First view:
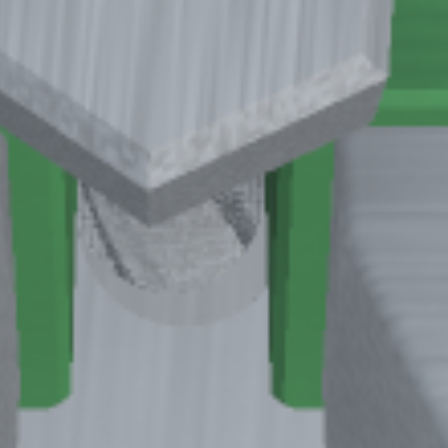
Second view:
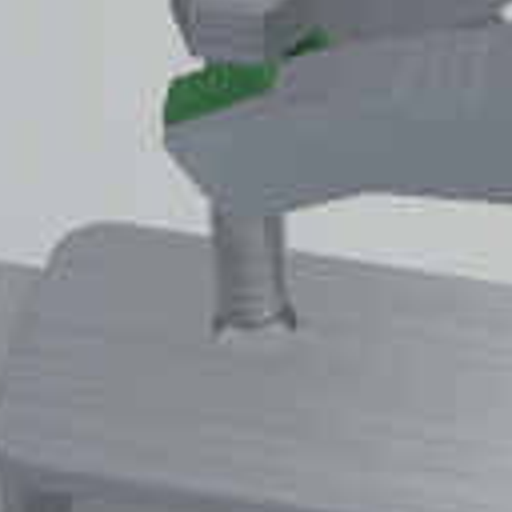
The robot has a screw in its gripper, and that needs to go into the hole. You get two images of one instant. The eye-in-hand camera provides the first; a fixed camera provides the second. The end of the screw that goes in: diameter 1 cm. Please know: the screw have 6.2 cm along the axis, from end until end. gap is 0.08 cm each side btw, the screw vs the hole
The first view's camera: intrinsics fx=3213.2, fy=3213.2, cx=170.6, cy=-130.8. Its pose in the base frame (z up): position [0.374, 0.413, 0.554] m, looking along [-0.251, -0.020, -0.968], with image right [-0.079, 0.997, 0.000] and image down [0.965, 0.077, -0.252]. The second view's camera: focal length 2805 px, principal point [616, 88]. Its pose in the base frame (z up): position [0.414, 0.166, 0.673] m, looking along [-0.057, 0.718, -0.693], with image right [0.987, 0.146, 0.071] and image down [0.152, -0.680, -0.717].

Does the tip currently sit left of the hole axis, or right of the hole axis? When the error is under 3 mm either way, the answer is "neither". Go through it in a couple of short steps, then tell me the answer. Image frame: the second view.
Tip at [251, 304], hole at [255, 322]
Gap along the axis ≈ 4.6 mm
Pushed straight in, it lands at [251, 326]
Its miss has a component of 3.4 px left
Scale that way ≈ 7.39 px/mm
Offset = 3.4 / 7.39 = 0.5 mm
=> neither
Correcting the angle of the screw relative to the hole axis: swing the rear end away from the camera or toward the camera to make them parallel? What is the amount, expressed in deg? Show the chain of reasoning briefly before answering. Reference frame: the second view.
If it were straight, the screw would be seen about 41° from end-on
It's seen about 41° from end-on
Its rear end leans 41 - 41 = 0°
=> 0°
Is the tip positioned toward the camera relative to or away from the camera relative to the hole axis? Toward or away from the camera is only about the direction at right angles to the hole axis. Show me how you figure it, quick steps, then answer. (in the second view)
Tip at [251, 304], hole at [255, 322]
Gap along the axis ≈ 4.6 mm
Pushed straight in, it lands at [251, 326]
Its miss has a component of 4.3 px toward the camera
Scale that way ≈ 5.55 px/mm
Offset = 4.3 / 5.55 = 0.8 mm
=> toward
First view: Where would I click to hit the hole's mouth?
[185, 220]
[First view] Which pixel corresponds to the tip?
[169, 201]
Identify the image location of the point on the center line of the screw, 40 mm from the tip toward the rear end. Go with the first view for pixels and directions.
[169, 51]
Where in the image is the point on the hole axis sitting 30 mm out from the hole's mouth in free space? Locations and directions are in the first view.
[188, 122]
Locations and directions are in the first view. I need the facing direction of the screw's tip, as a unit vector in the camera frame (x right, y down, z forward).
[0.00, 0.25, 0.97]
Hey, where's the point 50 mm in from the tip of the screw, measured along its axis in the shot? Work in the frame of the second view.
[243, 33]
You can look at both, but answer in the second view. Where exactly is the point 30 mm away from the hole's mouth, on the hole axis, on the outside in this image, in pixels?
[250, 169]
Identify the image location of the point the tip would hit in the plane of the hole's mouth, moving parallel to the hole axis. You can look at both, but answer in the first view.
[169, 214]
